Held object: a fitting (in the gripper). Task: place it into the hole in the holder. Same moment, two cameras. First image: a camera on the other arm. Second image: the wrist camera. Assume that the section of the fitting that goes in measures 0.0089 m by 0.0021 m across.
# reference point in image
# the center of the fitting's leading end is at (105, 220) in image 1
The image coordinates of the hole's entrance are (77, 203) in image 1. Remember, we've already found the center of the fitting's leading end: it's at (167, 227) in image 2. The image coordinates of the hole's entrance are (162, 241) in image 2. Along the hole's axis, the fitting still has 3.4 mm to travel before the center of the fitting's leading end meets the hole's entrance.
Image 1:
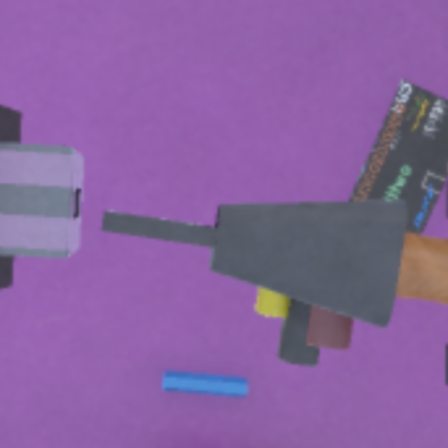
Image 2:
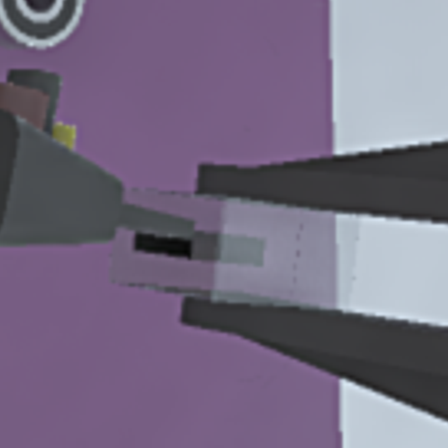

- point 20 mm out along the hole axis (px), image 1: (253, 213)
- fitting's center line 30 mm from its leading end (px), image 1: (378, 261)
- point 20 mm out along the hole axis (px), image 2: (27, 226)
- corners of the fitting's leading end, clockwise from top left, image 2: (143, 215), (196, 221), (192, 239), (139, 232)
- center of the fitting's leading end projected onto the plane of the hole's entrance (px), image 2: (189, 229)
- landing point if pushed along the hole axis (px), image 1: (74, 218)
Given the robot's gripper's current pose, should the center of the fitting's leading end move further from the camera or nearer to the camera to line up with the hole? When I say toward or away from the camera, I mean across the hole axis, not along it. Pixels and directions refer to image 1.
further
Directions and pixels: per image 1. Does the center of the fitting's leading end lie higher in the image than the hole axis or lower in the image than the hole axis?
lower
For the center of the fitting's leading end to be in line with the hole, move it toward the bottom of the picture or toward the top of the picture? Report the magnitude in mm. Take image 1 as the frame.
up, 1.8 mm
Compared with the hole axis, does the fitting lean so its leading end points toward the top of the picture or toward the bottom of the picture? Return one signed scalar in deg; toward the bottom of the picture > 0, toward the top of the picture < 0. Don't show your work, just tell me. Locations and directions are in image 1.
-5
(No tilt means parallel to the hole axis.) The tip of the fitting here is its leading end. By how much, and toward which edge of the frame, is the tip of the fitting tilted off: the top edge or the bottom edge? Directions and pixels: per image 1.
5° toward the top edge
